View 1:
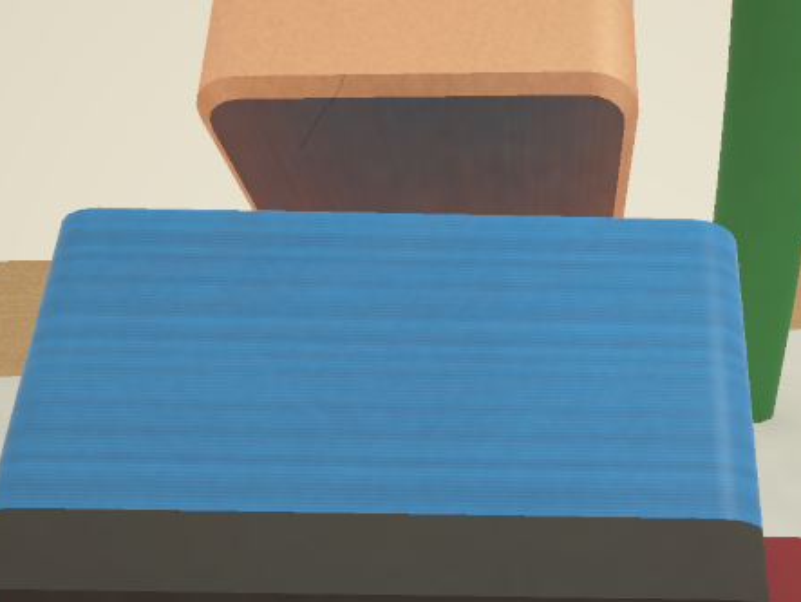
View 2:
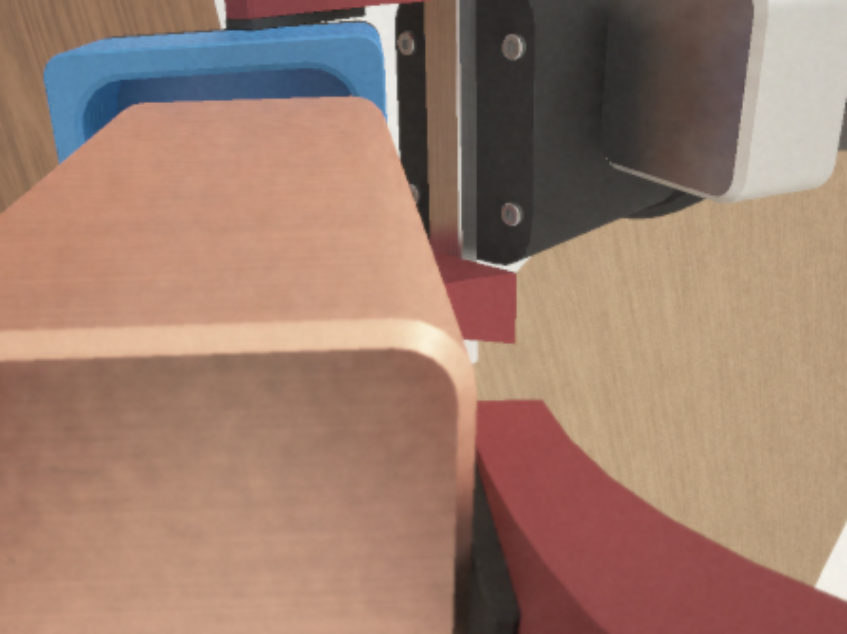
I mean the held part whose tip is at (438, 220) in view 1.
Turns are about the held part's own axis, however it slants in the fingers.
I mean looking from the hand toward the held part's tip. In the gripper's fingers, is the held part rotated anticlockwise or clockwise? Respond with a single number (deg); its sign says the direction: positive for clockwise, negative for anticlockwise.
-2
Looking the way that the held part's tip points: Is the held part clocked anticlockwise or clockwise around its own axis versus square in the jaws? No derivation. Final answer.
anticlockwise
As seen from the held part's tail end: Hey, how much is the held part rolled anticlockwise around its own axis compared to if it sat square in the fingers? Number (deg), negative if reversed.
2
